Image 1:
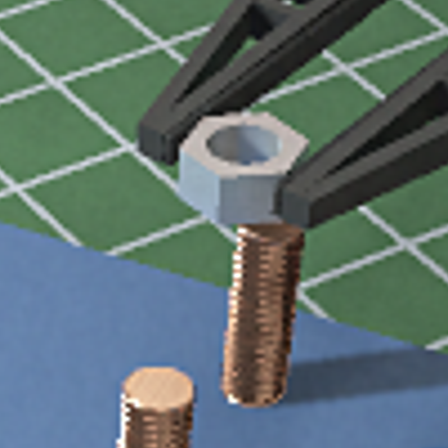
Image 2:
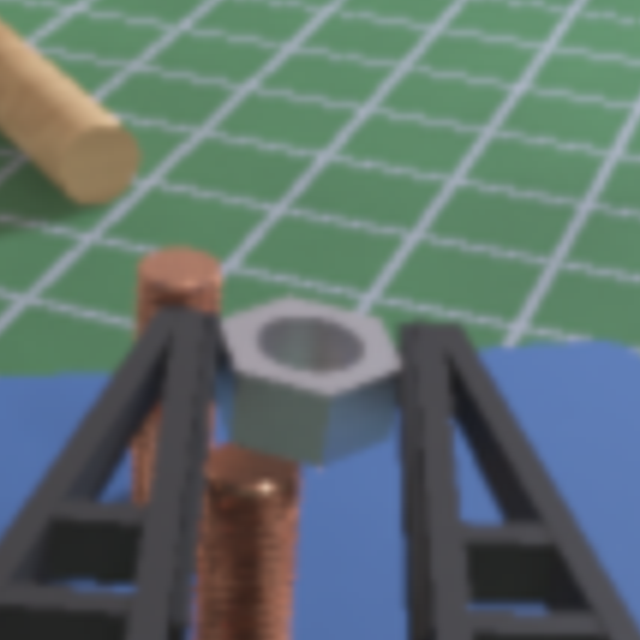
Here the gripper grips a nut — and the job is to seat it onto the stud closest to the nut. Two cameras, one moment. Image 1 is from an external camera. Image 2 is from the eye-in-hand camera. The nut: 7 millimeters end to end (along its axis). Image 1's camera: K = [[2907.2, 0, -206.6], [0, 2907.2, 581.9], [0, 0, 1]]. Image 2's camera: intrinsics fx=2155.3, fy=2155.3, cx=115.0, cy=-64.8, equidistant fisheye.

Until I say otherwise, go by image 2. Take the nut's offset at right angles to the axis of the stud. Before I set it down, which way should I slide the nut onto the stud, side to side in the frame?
Left

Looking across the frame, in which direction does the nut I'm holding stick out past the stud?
To the right.

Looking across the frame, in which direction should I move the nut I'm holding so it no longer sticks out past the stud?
To the left.

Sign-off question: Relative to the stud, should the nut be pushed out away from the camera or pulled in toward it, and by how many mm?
In toward the camera, 2.0 mm

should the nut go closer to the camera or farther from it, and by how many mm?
closer to the camera, 2.0 mm

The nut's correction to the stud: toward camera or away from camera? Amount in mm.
Toward camera, 2.0 mm.
